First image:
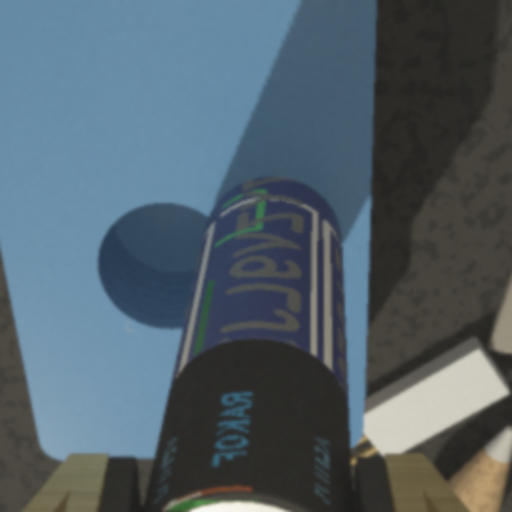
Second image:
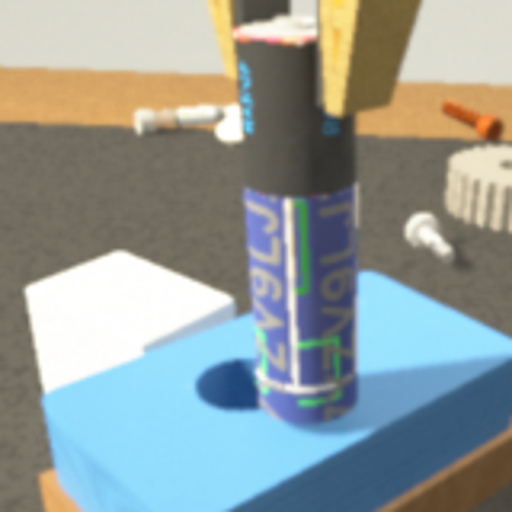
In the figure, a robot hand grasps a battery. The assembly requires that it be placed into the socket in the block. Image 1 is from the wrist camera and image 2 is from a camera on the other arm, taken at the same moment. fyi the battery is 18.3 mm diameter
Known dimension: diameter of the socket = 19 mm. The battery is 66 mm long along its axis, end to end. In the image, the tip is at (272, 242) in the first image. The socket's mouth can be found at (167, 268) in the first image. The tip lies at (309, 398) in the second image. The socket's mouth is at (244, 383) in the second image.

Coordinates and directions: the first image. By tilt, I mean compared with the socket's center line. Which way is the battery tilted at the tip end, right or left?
Right
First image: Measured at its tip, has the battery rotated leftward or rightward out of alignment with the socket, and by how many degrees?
Rightward, 3°
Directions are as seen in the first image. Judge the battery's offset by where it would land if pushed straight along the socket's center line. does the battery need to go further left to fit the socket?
yes
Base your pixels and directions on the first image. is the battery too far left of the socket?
no
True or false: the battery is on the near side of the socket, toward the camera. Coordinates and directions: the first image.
True
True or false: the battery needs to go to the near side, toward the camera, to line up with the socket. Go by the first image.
False
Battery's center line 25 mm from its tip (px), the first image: (264, 336)
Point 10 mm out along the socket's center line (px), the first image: (162, 303)
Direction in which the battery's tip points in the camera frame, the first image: [0.06, -0.59, 0.81]
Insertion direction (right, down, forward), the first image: [0.00, -0.59, 0.81]
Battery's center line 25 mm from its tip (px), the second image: (304, 273)
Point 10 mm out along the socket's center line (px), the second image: (242, 339)
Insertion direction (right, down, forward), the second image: [-0.03, 0.87, 0.48]
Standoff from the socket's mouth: 2 mm
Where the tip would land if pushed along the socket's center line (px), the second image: (309, 408)
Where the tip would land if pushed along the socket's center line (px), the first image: (272, 235)
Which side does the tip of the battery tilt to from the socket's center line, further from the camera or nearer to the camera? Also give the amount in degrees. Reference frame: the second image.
3° nearer
